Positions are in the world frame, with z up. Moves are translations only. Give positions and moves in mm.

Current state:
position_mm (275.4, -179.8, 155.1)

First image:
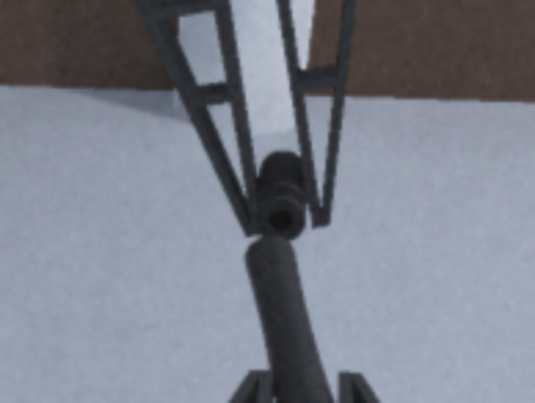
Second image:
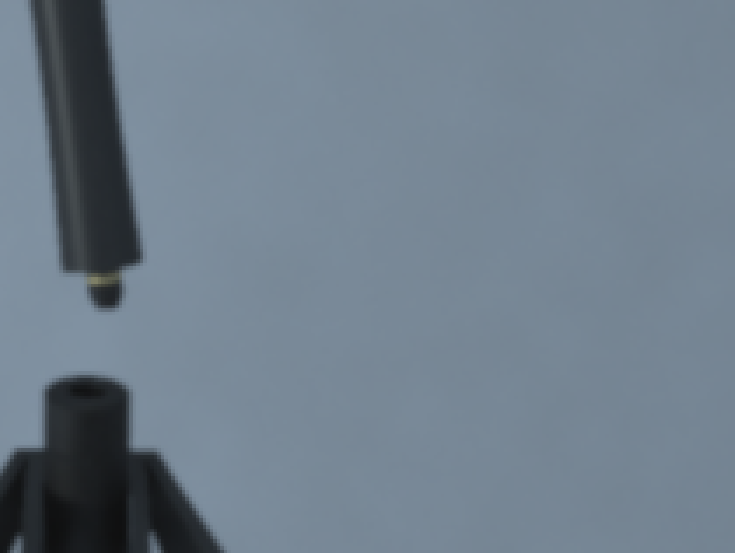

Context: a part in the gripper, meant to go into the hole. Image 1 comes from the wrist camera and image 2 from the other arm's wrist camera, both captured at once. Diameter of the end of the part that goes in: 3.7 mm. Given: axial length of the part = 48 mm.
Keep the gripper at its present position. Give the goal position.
(275.4, -179.8, 155.1)
